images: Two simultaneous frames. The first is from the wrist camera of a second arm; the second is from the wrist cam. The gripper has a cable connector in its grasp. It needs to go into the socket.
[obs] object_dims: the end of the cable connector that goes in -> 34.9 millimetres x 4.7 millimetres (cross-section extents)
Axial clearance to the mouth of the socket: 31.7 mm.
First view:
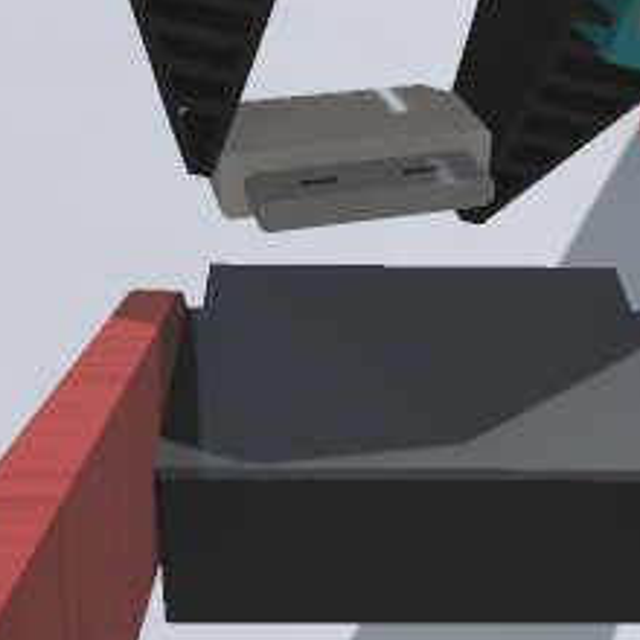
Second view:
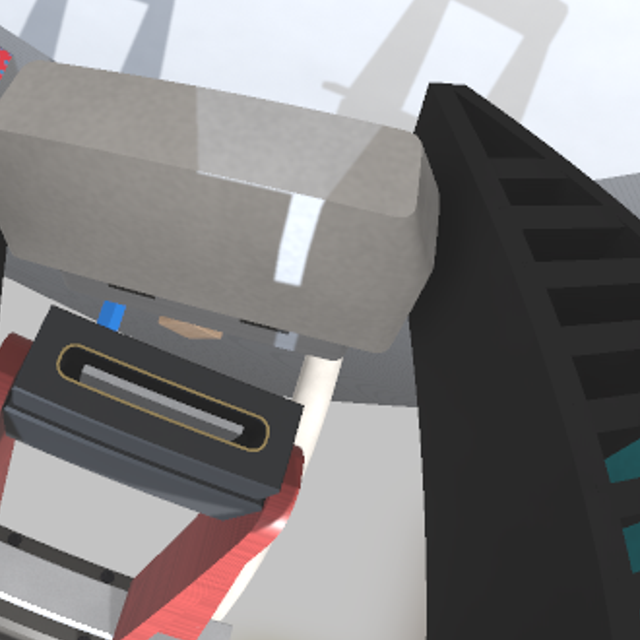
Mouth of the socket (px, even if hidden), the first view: (410, 321)
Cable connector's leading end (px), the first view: (380, 205)
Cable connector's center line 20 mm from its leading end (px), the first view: (341, 146)
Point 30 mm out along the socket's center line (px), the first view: (399, 199)
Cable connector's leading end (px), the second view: (203, 309)
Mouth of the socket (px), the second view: (164, 399)
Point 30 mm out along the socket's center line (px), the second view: (215, 336)
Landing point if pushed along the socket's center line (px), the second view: (153, 382)
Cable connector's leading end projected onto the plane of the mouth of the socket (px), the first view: (387, 335)

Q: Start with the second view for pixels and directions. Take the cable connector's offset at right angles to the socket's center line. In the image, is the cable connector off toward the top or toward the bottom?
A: Top

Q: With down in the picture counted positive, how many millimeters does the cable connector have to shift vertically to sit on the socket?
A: 2.7 mm

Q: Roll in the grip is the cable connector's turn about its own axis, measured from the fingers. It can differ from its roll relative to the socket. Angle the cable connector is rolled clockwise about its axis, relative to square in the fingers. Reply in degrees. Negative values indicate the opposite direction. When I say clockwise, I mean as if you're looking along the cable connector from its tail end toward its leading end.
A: 18

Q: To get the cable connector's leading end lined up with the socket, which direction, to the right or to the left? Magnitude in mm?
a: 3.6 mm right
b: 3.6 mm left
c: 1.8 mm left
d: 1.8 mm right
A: d

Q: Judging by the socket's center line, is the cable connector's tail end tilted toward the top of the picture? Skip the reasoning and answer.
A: Yes

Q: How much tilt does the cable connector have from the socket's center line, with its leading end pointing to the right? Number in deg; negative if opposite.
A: 14

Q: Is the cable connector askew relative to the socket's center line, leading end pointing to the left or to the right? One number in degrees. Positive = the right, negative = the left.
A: 14

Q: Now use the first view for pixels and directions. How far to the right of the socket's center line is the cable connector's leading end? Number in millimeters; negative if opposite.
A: -2.8

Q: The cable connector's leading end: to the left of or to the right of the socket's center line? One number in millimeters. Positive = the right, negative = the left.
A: -2.8

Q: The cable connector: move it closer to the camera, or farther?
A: Closer

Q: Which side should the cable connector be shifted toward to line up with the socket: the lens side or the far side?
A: the lens side
